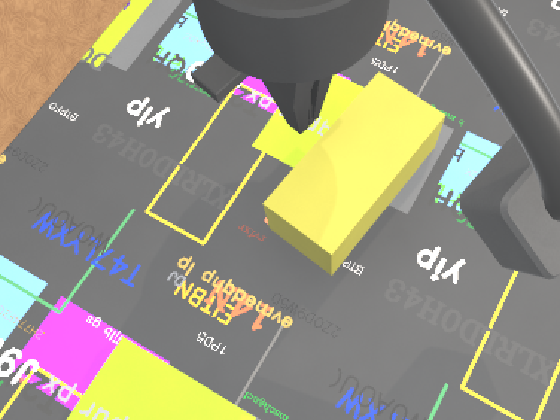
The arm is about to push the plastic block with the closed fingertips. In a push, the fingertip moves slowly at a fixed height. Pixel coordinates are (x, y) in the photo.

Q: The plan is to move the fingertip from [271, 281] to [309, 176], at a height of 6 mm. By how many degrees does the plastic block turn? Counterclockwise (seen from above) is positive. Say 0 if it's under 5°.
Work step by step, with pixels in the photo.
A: In the photo, it goes mostly up.
The center of mass is at [355, 173]. Projected to the push's height, it's at [354, 182].
The push's line passes left of the center of mass.
Pushing up, left of the center of mass, turns it clockwise.
Answer: -21
